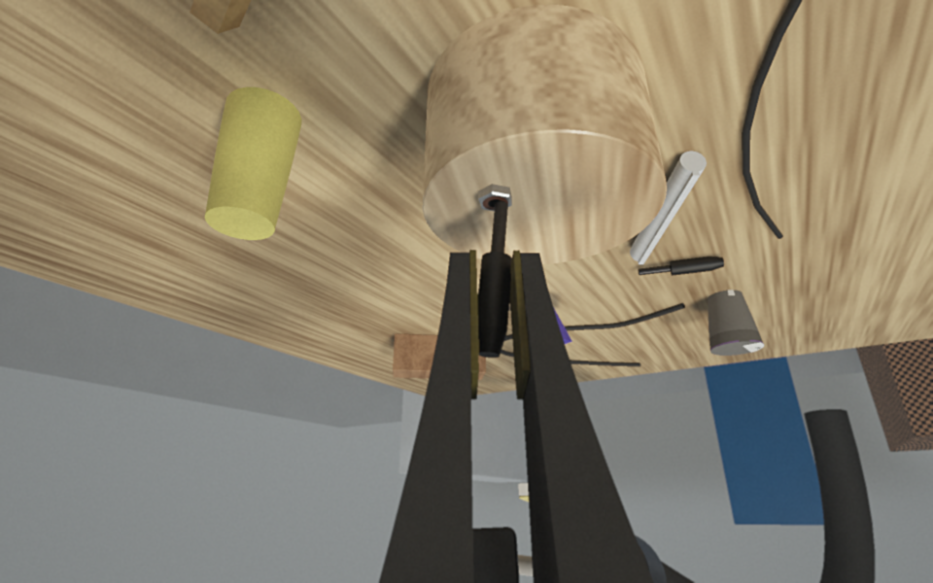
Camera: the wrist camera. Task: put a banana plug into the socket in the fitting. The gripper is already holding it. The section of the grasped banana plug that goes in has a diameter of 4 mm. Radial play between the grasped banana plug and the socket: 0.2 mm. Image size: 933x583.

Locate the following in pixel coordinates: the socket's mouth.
x=495, y=203

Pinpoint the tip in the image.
x=501, y=203

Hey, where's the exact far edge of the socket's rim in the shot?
x=495, y=207

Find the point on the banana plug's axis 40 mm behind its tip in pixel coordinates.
x=490, y=334

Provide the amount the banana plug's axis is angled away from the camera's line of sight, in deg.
58°

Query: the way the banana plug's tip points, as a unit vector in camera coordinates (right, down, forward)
[0.09, -0.92, 0.39]

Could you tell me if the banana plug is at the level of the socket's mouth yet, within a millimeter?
yes

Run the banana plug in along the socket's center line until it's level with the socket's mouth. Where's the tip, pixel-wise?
x=501, y=202

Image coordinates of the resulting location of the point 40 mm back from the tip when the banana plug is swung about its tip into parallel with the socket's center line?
x=505, y=333

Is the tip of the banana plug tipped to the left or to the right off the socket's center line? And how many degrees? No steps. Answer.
right, 6°

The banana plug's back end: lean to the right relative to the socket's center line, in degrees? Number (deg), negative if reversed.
-6

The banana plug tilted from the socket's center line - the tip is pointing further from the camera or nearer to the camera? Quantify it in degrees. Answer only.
nearer, 1°

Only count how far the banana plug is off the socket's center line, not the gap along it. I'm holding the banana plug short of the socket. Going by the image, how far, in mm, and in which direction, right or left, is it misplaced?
1.8 mm, right
